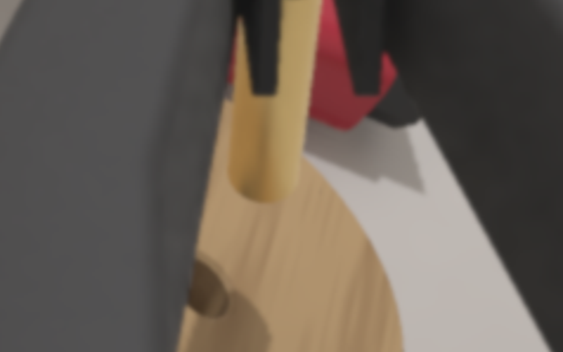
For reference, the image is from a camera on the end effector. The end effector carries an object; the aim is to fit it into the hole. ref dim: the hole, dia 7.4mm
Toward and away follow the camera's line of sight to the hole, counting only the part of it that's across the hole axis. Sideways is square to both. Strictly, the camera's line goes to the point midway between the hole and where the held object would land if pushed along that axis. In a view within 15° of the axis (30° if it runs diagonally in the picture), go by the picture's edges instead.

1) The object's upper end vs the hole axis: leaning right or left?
left
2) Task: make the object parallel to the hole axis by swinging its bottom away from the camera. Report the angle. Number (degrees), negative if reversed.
-27
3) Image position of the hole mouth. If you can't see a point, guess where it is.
(201, 283)
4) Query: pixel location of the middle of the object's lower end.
(262, 176)
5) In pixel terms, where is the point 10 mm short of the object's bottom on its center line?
(269, 114)
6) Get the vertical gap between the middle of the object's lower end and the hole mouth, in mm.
12.0 mm
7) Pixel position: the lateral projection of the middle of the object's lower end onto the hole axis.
(268, 208)
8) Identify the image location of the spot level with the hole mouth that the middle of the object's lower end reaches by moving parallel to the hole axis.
(196, 251)
